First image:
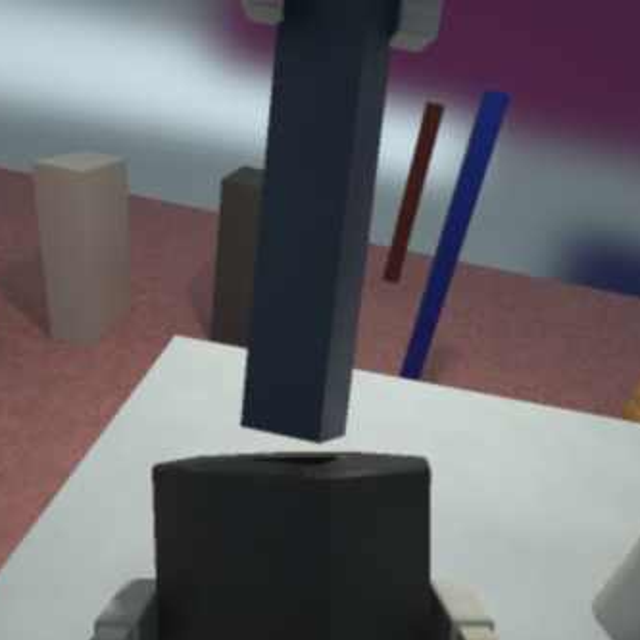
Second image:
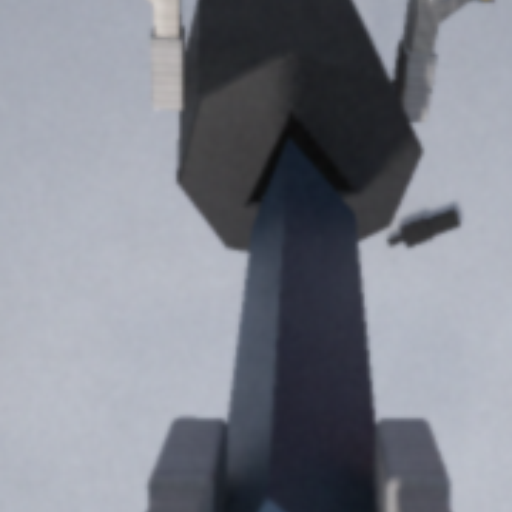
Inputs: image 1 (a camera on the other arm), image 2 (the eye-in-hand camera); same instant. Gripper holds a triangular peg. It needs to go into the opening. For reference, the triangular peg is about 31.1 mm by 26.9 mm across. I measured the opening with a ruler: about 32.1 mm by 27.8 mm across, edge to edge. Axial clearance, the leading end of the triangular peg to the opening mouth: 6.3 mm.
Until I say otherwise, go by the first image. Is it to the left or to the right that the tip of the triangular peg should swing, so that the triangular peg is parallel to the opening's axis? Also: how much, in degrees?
Right, 7 deg
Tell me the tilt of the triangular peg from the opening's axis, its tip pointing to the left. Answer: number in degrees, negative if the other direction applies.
7
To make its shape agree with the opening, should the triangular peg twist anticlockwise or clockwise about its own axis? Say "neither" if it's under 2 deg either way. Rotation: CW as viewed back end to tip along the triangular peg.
Clockwise
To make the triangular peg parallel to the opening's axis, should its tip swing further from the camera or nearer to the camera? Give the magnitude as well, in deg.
Nearer, 4 deg
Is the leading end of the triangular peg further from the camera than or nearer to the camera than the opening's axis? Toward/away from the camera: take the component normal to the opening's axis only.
Further
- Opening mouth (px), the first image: (301, 459)
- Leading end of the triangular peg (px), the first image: (301, 435)
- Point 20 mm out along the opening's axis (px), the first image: (300, 383)
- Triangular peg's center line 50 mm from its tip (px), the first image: (322, 242)
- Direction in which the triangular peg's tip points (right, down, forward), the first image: [-0.11, 0.98, 0.14]
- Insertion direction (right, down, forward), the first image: [0.01, 1.00, 0.08]
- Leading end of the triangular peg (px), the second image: (298, 194)
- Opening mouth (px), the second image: (298, 171)
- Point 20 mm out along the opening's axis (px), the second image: (305, 208)
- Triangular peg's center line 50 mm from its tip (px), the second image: (296, 293)
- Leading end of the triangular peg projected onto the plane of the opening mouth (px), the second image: (296, 182)
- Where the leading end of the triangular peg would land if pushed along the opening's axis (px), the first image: (301, 458)
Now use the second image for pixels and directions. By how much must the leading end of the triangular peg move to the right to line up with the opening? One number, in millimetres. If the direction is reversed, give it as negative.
1.0
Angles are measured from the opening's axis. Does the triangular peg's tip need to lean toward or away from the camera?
It needs to lean toward the camera.
